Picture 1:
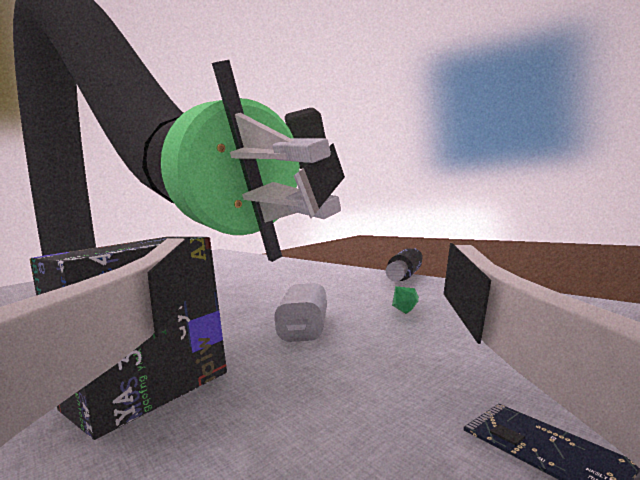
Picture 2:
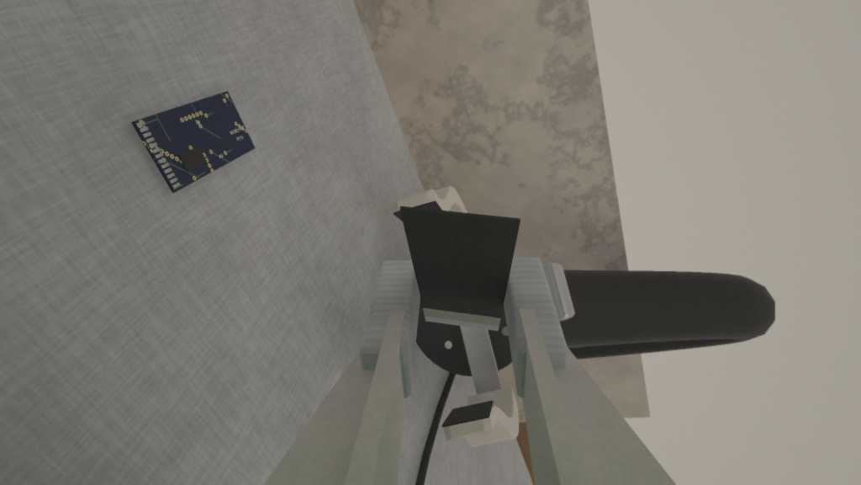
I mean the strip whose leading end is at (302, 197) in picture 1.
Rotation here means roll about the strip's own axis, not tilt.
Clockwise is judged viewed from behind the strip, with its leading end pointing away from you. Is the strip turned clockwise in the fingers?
yes

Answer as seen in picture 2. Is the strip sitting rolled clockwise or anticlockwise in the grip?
clockwise

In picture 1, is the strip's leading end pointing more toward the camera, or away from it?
toward

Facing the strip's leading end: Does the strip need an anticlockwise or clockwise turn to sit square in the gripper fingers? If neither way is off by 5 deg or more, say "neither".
clockwise

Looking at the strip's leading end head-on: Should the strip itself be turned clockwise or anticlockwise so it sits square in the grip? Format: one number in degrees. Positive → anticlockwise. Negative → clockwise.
-9
